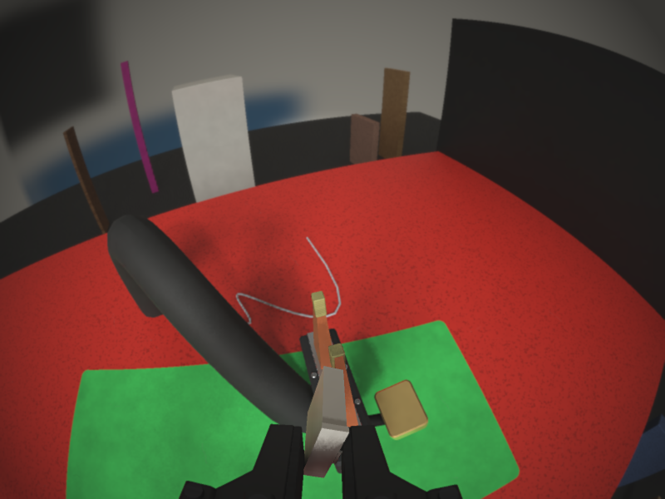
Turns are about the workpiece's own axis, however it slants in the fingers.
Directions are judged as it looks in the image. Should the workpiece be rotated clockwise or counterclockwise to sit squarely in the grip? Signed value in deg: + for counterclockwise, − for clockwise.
15
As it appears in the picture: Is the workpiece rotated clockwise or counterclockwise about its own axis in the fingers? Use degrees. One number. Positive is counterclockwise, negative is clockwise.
-15
